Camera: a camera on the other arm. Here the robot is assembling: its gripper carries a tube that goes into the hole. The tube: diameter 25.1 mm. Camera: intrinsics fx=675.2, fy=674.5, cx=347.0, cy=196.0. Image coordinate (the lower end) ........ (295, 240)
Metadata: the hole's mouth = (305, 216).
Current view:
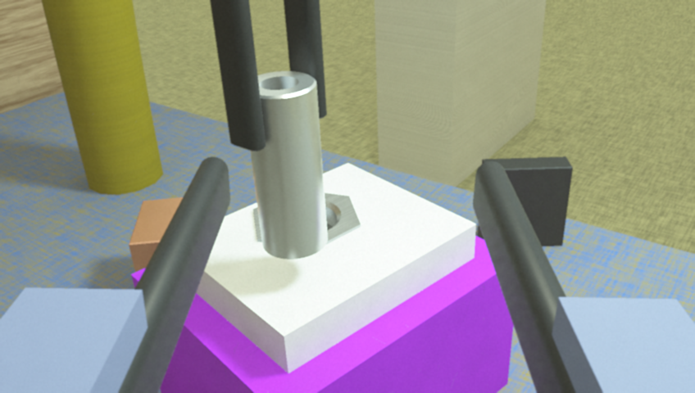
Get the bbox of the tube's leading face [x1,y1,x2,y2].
[262, 223, 327, 259]

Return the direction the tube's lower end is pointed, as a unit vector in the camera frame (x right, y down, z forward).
[0.05, 0.87, 0.49]

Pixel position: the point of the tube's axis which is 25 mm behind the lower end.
(289, 183)

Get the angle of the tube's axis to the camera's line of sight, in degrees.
57.0°

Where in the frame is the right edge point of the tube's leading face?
(327, 237)

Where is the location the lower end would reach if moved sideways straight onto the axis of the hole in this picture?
(303, 190)

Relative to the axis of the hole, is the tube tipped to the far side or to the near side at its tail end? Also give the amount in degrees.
0.0°

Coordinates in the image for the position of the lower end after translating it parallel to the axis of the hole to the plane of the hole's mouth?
(297, 268)

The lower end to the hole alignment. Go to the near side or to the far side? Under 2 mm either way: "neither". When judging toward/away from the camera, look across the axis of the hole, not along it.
far side

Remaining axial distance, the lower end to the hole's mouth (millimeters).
13.3 mm

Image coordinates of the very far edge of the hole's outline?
(303, 200)

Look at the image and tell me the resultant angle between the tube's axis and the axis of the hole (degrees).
0.0°
